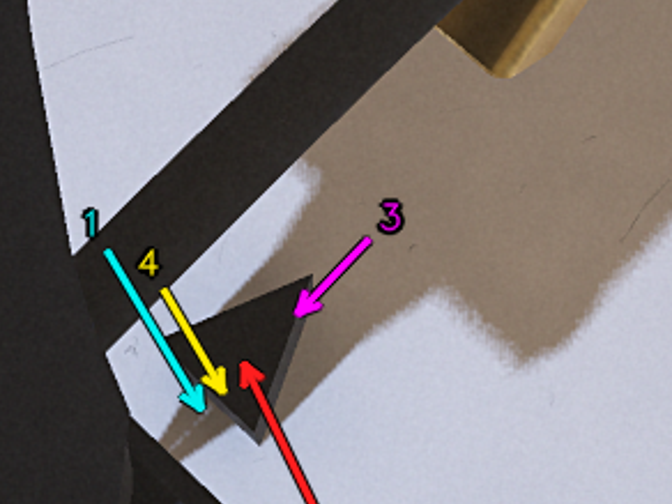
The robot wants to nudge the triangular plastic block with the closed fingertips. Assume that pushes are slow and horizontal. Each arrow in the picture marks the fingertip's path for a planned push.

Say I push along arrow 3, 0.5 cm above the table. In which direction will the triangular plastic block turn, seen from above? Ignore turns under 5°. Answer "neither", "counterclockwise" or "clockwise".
neither
